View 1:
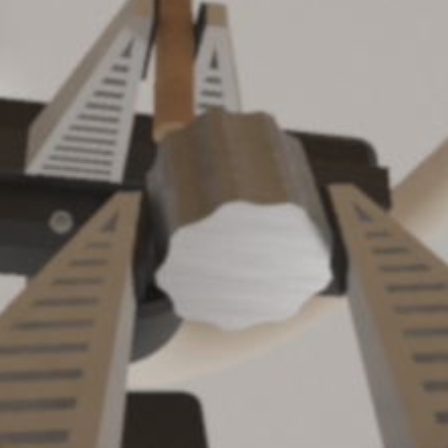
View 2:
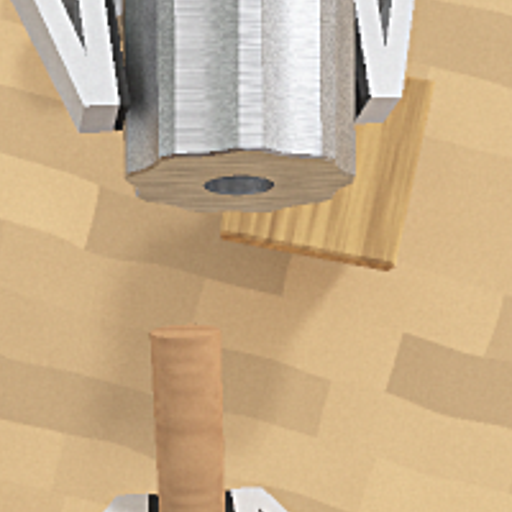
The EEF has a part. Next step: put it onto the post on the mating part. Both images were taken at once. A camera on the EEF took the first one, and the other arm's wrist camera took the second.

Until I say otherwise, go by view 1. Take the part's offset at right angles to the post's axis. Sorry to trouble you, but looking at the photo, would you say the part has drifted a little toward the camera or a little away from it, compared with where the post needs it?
toward
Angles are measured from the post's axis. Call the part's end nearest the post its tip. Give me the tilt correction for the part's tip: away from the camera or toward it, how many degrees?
Toward the camera, 18°
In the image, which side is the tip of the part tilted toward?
Left
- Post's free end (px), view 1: (174, 135)
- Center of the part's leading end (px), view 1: (226, 172)
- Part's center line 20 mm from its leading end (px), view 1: (247, 266)
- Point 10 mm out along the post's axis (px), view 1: (174, 186)
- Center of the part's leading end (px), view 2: (239, 185)
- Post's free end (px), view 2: (185, 331)
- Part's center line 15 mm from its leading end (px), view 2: (238, 36)
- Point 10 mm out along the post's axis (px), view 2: (181, 225)
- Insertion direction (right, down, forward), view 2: [0.03, 0.93, 0.36]
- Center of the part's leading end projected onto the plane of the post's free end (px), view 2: (241, 312)
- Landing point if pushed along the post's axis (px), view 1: (223, 104)
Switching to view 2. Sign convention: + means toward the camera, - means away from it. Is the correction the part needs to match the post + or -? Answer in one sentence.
The correction is +.
